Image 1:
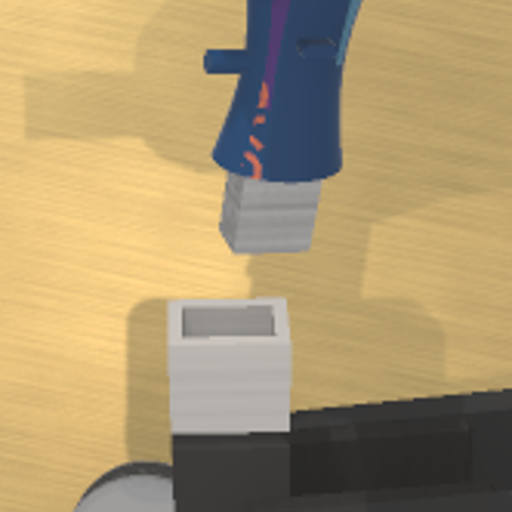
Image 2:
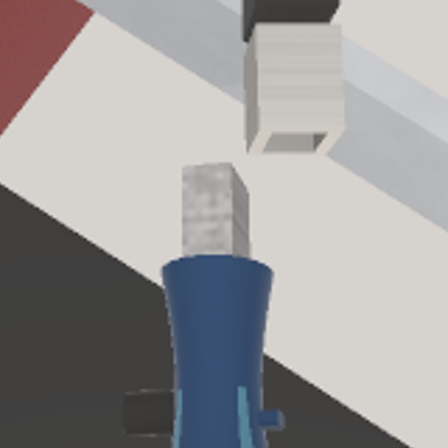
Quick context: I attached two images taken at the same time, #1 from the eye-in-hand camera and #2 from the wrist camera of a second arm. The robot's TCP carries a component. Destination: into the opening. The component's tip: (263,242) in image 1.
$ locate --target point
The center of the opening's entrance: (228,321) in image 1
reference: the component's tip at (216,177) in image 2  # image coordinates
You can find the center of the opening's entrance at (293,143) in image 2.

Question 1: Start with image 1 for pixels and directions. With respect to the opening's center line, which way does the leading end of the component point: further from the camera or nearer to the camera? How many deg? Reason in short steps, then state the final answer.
If it were straight, the component would be seen about 60° from end-on
It's seen about 62° from end-on
Its rear end leans 62 - 60 = 2° further from the camera, so its leading end points nearer to the camera
Answer: Nearer, 2 degrees
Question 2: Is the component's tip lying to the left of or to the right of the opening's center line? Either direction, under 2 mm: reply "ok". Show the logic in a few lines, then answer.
Leading end at (263,242), opening at (228,321)
Gap along the axis ≈ 4.3 mm
Pushed straight in, it lands at (263,277)
Its miss has a component of 35.6 px to the right
Scale that way ≈ 9.63 px/mm
Offset = 35.6 / 9.63 = 3.7 mm
Answer: Right
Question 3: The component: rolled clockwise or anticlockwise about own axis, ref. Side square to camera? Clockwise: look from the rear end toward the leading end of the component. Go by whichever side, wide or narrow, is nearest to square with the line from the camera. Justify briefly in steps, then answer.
Across its leading end, its midline runs from (227,243) to (299,241)
Square to the camera, that would run from (225,236) to (301,248)
So it's rolled about 24° anticlockwise
Answer: Anticlockwise
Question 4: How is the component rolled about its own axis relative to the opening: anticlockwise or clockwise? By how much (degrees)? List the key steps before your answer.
Across its leading end, its midline runs from (227,243) to (299,241)
Matched to the opening, that would run from (225,238) to (301,246)
So it's rolled about 17° anticlockwise
Answer: Anticlockwise, 17 degrees
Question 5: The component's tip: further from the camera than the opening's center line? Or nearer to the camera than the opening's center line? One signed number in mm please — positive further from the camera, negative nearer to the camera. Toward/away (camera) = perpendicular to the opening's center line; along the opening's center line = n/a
8.5
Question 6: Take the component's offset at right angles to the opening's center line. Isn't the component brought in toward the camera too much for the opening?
No
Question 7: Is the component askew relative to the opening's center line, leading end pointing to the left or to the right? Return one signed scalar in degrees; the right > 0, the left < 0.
-8
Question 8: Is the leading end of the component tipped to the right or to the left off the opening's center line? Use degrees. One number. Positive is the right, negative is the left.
-8
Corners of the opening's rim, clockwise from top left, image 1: (182,307), (272,305), (275,335), (182,337)
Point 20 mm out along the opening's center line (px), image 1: (225,144)
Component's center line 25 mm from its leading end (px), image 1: (300,19)
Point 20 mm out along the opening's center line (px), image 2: (300,340)
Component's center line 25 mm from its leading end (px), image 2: (219,434)
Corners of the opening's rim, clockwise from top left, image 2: (272,133), (328,132), (313,152), (261,152)
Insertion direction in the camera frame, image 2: [-0.02, -0.98, 0.20]
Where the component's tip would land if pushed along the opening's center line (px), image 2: (215,135)
